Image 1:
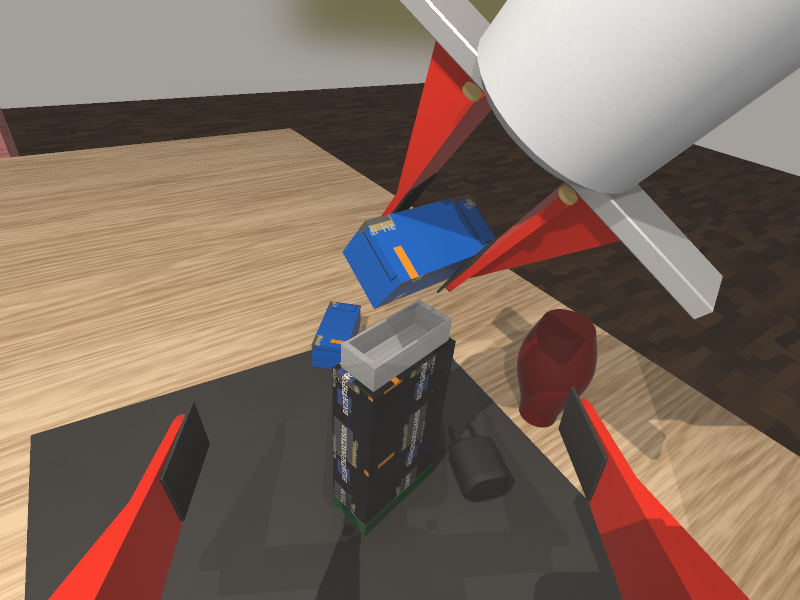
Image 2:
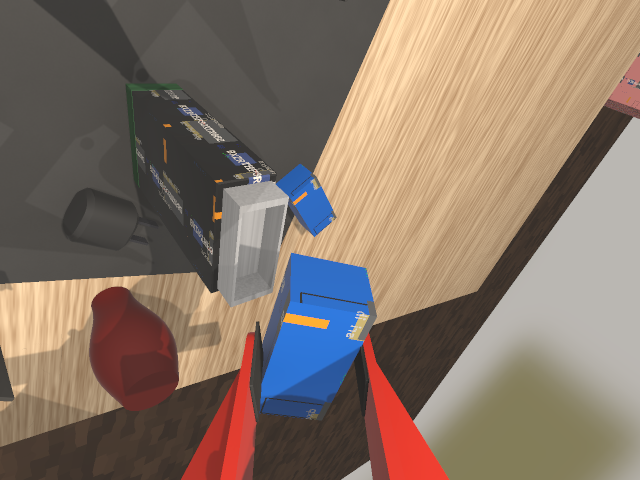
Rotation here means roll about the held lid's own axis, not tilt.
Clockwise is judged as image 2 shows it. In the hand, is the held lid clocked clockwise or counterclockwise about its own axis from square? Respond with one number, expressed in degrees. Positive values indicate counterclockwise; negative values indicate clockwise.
-17
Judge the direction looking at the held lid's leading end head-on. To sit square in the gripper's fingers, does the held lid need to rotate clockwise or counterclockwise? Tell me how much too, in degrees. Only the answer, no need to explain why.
17° clockwise
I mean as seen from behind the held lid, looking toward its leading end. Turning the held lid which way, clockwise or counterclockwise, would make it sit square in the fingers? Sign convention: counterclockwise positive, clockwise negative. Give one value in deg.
+17
